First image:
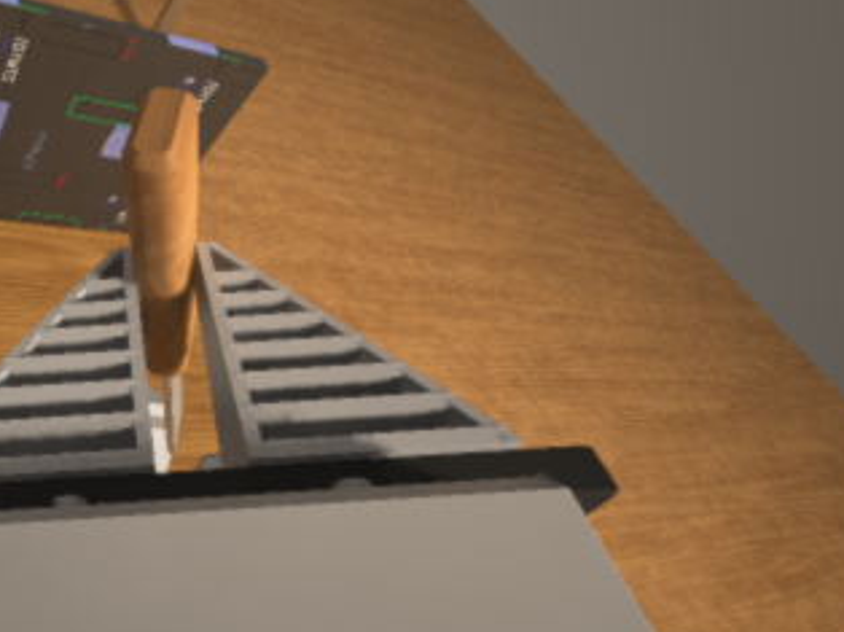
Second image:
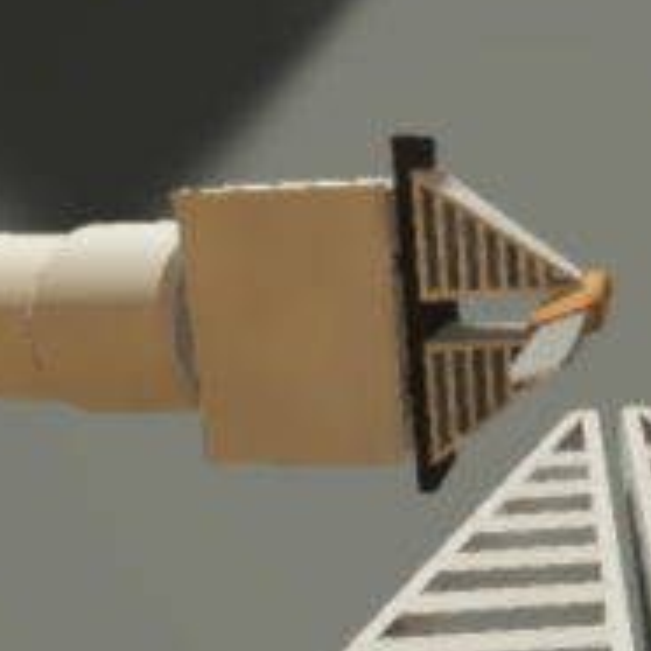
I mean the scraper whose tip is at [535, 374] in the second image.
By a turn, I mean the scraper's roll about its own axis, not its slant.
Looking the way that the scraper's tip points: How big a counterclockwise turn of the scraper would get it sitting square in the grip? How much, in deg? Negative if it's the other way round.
17
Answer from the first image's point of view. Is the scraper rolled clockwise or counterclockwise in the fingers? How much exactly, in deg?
clockwise, 17°
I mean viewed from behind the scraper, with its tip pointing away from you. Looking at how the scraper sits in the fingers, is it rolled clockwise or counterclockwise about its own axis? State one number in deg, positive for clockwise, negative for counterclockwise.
17
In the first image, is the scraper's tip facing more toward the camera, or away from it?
away
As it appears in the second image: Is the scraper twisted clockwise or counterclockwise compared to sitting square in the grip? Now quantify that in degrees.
counterclockwise, 17°
